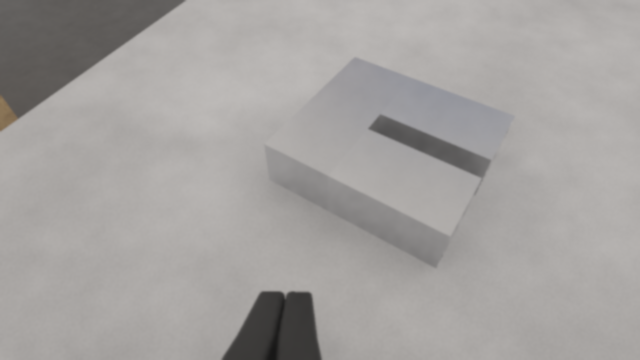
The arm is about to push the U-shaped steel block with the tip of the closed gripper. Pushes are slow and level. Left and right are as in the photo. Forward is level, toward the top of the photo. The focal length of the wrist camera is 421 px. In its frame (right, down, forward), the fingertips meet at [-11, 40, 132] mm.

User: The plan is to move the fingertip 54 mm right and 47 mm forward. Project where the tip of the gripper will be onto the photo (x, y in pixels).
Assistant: [432, 188]

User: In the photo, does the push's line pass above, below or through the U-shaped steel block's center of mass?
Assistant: Below it

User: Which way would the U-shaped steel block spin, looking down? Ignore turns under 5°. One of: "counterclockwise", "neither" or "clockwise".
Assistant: counterclockwise

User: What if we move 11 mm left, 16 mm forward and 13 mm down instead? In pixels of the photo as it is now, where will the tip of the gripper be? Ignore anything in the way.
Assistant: [260, 278]

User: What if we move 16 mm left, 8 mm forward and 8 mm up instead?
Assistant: [235, 270]
